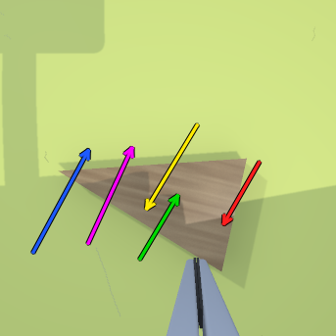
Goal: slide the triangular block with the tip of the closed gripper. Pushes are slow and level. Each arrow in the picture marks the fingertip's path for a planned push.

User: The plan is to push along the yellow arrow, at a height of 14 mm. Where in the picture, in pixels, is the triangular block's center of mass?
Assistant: (175, 198)

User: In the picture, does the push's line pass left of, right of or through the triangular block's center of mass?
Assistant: Left of it

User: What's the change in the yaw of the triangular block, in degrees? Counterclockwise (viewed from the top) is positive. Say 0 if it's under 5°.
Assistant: 23
